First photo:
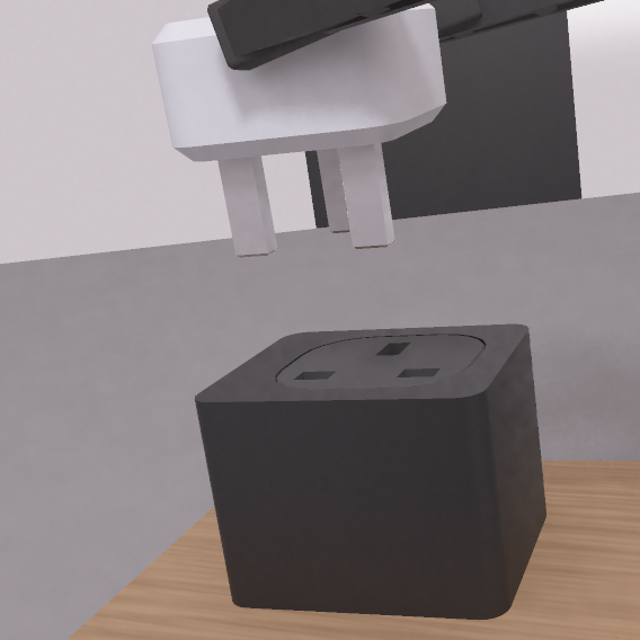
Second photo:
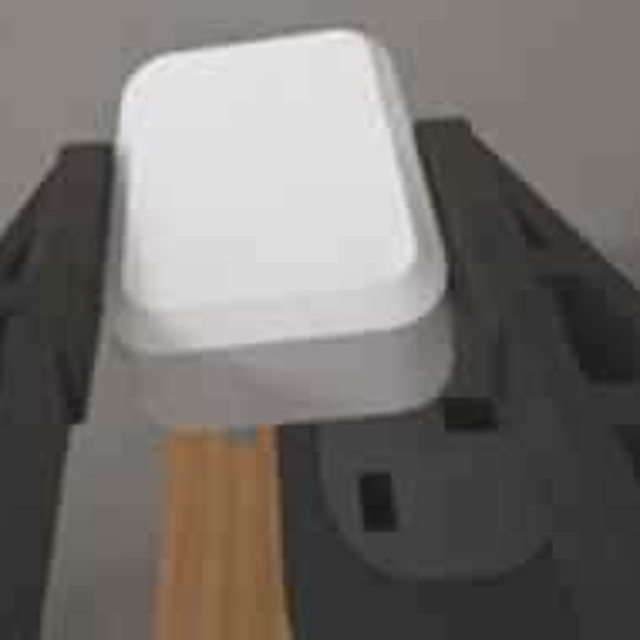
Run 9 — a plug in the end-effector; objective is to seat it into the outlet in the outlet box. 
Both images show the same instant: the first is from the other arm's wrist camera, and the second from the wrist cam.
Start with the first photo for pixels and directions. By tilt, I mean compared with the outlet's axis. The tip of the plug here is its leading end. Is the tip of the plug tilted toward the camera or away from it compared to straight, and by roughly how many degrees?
Away from the camera, 2.3°

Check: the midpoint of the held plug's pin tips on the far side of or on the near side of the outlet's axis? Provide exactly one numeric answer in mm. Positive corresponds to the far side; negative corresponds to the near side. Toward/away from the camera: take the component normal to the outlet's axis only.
-16.6

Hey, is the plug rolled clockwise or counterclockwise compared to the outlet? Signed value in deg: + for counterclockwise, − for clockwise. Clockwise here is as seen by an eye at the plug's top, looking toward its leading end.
1.3

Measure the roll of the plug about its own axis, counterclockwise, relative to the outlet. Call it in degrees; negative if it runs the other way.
1.3
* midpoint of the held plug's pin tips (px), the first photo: (333, 237)
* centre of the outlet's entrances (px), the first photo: (381, 359)
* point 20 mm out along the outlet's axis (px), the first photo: (369, 265)
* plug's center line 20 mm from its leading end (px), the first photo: (315, 127)
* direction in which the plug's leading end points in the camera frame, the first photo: [0.13, 0.95, 0.29]
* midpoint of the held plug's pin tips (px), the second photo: (301, 330)
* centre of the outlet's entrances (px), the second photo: (424, 416)
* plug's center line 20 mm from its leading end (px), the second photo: (281, 249)
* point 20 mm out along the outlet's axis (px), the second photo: (422, 350)
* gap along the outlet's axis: 29.0 mm
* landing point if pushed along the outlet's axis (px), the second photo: (316, 428)
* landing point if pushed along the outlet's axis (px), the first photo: (355, 387)

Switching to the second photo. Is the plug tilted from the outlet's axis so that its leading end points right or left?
right

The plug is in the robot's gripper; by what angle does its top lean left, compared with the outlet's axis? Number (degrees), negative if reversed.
2.5
